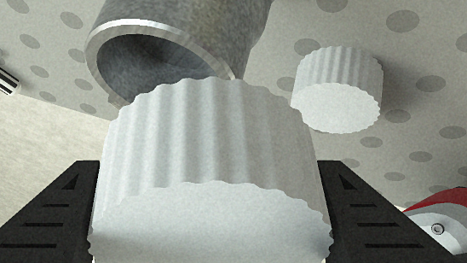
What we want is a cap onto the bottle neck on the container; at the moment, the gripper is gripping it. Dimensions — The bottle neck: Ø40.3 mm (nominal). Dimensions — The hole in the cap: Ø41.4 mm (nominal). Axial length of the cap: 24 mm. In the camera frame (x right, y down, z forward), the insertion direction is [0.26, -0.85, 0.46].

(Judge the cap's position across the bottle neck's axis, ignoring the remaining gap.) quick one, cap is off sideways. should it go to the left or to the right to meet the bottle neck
to the left
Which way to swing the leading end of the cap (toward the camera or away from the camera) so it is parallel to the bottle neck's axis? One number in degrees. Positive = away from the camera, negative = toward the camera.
-16
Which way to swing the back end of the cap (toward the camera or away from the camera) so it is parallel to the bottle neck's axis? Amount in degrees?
away, 16°
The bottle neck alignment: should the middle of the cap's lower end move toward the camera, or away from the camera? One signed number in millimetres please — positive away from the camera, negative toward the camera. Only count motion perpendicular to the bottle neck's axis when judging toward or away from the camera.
6.8
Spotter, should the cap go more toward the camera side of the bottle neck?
No
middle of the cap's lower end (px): (207, 155)
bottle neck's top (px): (159, 81)
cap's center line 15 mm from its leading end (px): (209, 213)
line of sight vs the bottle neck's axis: 56°
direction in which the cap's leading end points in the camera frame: [0.00, -0.76, 0.65]
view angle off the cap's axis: 50°
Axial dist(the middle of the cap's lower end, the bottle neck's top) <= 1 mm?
no
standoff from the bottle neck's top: 18.9 mm
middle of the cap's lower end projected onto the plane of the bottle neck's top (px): (227, 87)
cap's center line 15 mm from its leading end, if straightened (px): (189, 218)
